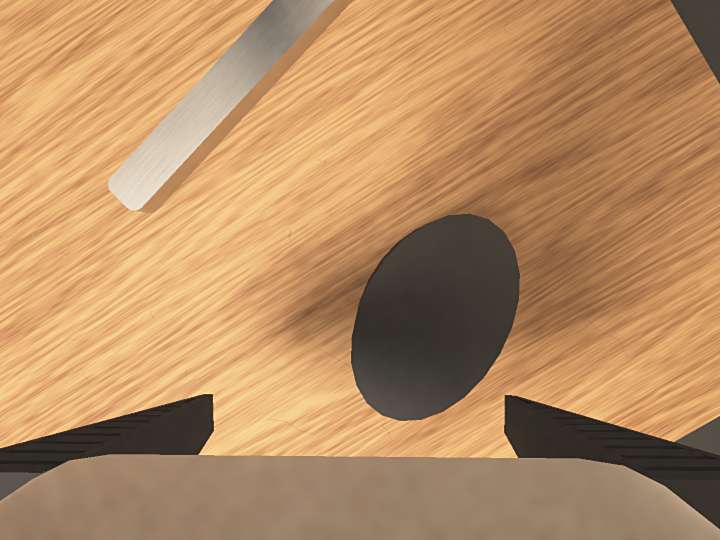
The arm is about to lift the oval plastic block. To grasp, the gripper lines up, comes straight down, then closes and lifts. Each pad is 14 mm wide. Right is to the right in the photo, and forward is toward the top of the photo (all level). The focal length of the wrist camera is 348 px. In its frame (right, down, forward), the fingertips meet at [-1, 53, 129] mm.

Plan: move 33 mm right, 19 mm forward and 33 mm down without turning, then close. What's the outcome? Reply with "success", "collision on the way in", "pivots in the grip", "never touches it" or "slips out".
success

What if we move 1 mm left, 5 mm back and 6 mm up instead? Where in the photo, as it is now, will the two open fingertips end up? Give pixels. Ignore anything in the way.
[203, 434] and [508, 437]

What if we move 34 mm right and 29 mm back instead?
[303, 489] and [595, 492]
